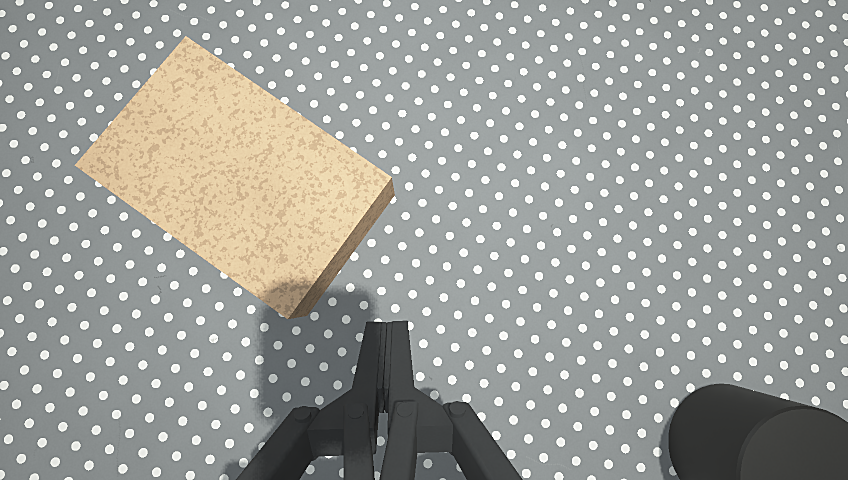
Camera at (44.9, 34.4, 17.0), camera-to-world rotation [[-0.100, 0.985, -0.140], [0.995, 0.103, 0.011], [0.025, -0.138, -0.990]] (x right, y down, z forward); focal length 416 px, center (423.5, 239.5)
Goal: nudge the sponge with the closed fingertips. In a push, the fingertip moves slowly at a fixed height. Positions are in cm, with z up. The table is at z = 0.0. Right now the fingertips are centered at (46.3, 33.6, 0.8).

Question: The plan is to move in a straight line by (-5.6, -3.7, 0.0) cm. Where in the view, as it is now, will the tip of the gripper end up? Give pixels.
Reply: (309, 181)

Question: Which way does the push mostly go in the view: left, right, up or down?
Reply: up

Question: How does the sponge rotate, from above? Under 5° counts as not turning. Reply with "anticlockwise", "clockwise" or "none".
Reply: anticlockwise
